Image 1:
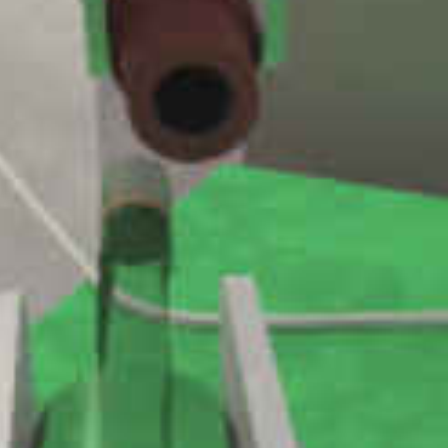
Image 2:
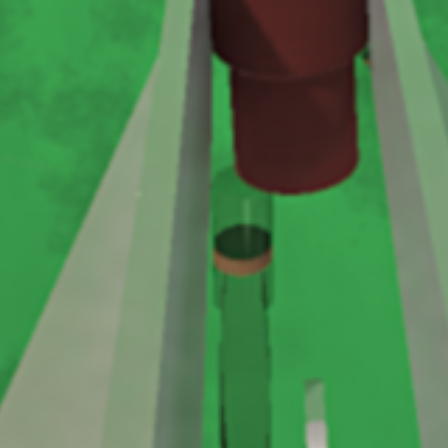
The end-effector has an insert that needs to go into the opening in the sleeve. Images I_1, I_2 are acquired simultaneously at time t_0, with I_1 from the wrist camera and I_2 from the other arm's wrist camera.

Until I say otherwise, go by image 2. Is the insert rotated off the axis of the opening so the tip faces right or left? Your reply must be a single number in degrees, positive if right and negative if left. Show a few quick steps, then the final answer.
Tip at (241, 179)
30 mm back along its center line: (245, 418)
If it were straight, that would be at (256, 421)
The difference has a component of 10.9 px left
At about 9.02 px/mm, that's 10.9 / 9.02 = 1.2 mm
Its rear end leans asin(1.2 / 30) = 2° that way, so its tip points right
Answer: 2

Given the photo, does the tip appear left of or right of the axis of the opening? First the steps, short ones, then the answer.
Tip at (241, 179), opening at (296, 159)
Gap along the axis ≈ 5.3 mm
Pushed straight in, it lands at (238, 134)
Its miss has a component of 56.3 px left
Scale that way ≈ 9.73 px/mm
Offset = 56.3 / 9.73 = 5.8 mm
Answer: Left

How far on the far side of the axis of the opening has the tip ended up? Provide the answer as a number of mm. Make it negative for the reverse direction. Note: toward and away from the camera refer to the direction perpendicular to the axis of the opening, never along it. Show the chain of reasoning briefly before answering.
Image 2: tip at (241, 179), opening at (296, 159)
Image 1: tip at (135, 185), opening at (193, 102)
Let g be the gap along the axis, d the offset away from image 2's camera, and s the offset to the right in image 2
s ≈ -5.8 mm
In image 2 it looks 1.6 mm out along the axis: 0.86 g - 0.52 d - 0.01 s = 1.6
In image 1 it looks 6.7 mm out along the axis: 0.4 g + 0.91 d + 0.13 s = 6.7
Solving: g = 5.3 mm, d = 5.8 mm
Answer: 5.8
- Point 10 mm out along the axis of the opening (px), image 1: (201, 147)
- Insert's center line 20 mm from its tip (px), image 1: (135, 297)
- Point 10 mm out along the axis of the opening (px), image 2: (301, 247)
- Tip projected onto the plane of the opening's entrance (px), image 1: (133, 161)

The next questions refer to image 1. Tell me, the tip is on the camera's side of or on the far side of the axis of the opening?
Far side

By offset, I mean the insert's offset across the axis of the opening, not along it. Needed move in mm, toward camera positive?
5.3 mm
